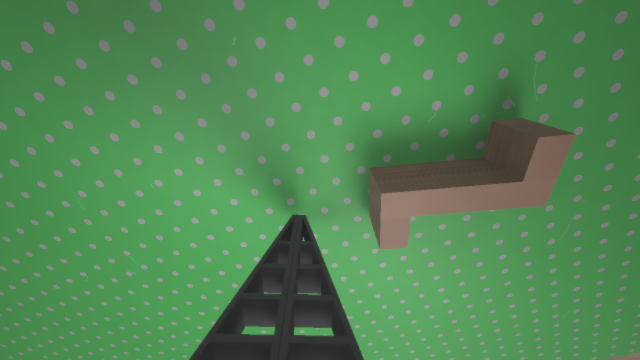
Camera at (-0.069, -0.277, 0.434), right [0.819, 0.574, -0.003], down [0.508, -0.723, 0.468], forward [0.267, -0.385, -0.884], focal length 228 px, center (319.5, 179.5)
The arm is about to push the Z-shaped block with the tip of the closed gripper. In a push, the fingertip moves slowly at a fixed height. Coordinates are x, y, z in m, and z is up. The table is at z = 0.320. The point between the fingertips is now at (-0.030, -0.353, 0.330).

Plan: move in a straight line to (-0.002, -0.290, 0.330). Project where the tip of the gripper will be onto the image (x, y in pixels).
(414, 169)

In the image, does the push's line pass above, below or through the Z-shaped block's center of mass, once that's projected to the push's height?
Above it

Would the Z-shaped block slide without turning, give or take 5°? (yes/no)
no

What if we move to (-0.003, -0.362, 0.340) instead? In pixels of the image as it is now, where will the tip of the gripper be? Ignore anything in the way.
(329, 267)

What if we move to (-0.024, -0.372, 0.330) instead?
(291, 249)
